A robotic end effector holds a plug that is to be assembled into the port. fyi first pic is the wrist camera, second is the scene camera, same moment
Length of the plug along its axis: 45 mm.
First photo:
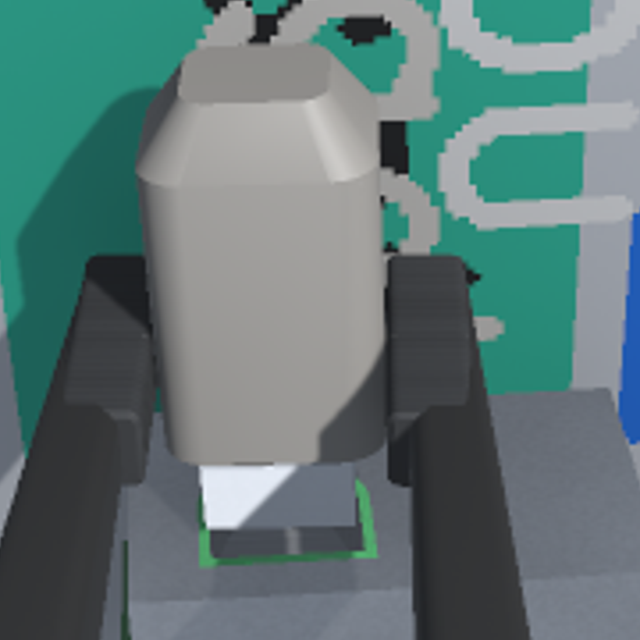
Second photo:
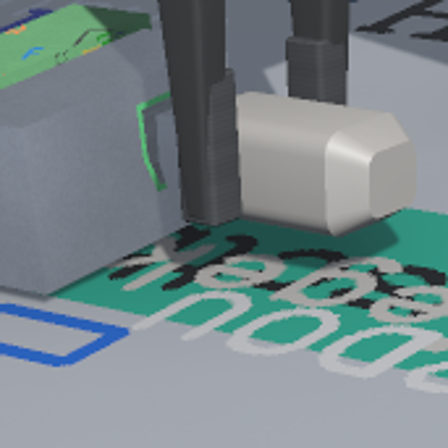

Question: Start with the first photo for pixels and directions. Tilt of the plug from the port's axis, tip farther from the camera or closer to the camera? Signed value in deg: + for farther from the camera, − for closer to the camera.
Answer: -0.9
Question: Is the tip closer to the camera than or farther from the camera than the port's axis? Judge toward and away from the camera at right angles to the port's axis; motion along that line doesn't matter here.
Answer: farther
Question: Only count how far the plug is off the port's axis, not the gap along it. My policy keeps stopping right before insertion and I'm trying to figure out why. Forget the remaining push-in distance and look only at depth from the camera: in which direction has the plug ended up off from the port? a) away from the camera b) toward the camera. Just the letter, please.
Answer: a
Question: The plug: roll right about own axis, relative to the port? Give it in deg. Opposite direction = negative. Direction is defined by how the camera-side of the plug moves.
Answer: -5.1
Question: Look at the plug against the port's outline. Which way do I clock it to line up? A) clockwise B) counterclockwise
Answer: B
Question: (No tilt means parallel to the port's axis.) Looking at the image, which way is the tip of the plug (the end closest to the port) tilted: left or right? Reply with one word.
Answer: right
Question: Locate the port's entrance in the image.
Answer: (283, 507)
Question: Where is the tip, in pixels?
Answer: (283, 484)
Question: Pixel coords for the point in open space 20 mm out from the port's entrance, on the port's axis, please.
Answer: (279, 343)
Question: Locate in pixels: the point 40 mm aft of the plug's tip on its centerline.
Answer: (258, 127)
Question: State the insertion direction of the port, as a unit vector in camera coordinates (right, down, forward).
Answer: [0.00, 0.85, 0.53]
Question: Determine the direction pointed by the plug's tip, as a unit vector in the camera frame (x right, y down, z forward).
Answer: [0.03, 0.86, 0.52]
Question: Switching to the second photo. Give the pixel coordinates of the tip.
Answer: (184, 144)
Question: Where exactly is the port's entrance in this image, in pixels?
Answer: (175, 136)
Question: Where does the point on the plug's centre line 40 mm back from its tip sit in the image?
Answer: (366, 175)
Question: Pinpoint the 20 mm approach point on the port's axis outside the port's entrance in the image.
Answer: (261, 150)
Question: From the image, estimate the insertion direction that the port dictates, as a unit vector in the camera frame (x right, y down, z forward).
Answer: [-0.74, -0.19, 0.64]
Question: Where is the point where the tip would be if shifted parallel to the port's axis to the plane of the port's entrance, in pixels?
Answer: (175, 142)
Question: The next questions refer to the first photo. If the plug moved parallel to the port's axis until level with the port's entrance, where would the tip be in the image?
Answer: (284, 499)
